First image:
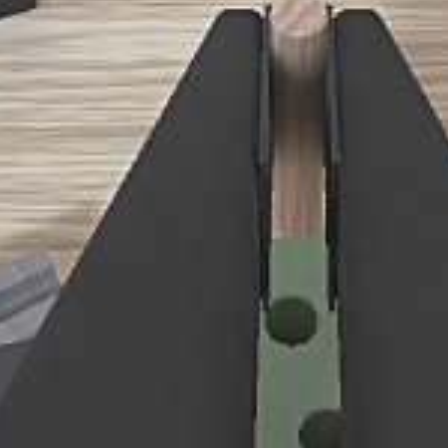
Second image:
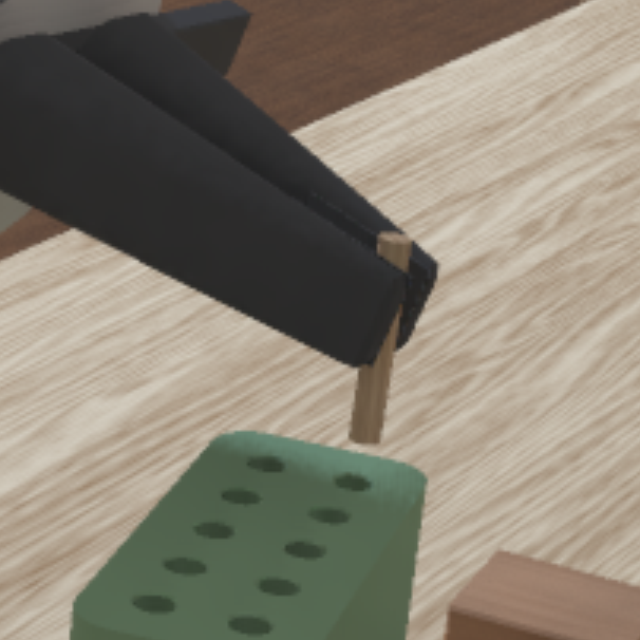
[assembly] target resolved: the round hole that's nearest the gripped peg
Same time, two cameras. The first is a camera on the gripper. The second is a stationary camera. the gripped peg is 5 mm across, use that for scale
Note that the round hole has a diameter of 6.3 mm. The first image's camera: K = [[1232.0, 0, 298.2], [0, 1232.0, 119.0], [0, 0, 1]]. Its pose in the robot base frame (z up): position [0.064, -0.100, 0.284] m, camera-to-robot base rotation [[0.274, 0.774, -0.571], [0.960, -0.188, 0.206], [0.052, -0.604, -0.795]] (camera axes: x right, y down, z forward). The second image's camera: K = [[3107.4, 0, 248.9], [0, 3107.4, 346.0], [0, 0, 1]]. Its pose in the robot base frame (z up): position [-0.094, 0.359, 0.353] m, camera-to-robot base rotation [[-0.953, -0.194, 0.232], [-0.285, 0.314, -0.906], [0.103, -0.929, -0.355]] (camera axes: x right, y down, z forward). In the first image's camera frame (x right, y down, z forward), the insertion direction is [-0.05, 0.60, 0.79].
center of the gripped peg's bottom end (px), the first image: x=298, y=219
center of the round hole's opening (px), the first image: x=291, y=319
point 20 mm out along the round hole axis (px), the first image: x=301, y=225
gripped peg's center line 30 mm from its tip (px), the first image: x=298, y=35
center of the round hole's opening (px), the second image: x=329, y=514
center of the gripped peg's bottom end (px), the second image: x=364, y=439
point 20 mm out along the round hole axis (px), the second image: x=344, y=396
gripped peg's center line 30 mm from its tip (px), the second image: x=393, y=254
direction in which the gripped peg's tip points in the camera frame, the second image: [-0.13, 0.94, 0.31]
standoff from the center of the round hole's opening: 14.1 mm
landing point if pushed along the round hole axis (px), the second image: x=353, y=523
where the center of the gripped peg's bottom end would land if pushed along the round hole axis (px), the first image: x=292, y=284
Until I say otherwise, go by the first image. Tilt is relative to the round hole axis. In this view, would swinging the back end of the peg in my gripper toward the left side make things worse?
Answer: Yes
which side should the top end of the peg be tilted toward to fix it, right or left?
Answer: right
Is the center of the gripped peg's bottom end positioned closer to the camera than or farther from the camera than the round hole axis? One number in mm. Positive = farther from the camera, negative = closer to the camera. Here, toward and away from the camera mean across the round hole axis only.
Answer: 4.5
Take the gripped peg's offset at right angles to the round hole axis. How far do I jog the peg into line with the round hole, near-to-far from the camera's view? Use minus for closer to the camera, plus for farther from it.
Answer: -4.5 mm
